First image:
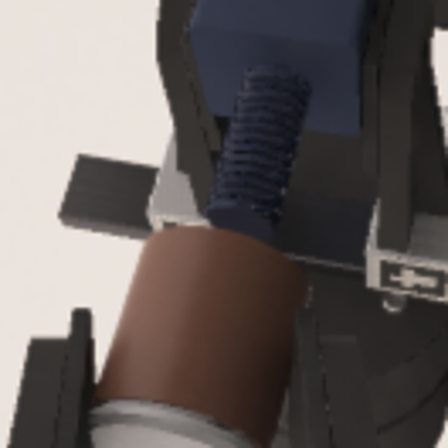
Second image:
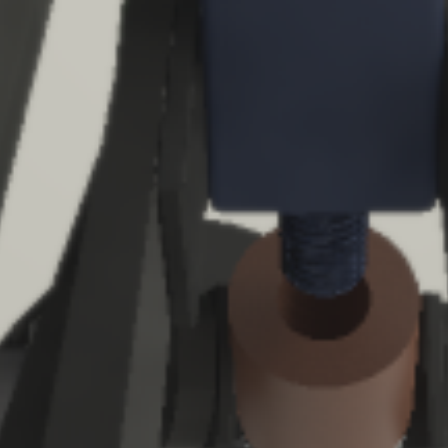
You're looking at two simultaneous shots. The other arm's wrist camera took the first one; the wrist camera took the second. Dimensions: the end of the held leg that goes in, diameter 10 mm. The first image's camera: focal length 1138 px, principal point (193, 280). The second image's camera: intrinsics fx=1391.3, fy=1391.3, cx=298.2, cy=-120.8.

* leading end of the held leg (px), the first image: (239, 224)
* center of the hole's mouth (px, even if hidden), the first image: (225, 273)
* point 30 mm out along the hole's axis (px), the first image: (280, 84)
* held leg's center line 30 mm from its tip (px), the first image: (291, 30)
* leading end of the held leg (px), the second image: (323, 262)
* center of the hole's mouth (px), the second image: (323, 297)
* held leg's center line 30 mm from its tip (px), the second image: (322, 66)
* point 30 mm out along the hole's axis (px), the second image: (323, 135)
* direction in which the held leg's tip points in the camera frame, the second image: [0.02, 0.81, 0.59]
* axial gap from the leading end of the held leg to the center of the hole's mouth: 7.3 mm
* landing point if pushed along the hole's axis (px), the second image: (323, 297)
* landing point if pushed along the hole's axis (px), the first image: (225, 273)

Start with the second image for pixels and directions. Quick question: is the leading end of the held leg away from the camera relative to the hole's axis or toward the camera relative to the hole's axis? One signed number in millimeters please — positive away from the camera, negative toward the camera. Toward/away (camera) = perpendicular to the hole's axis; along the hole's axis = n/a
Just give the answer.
0.0

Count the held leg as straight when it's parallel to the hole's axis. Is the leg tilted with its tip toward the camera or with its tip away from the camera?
It's tilted 5.6° with its tip toward the camera.

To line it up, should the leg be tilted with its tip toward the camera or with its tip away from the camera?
Tilt it 5.6° with its tip away from the camera.

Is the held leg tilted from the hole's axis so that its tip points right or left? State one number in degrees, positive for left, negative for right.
-0.2

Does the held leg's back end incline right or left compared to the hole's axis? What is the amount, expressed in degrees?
left, 0.2 deg
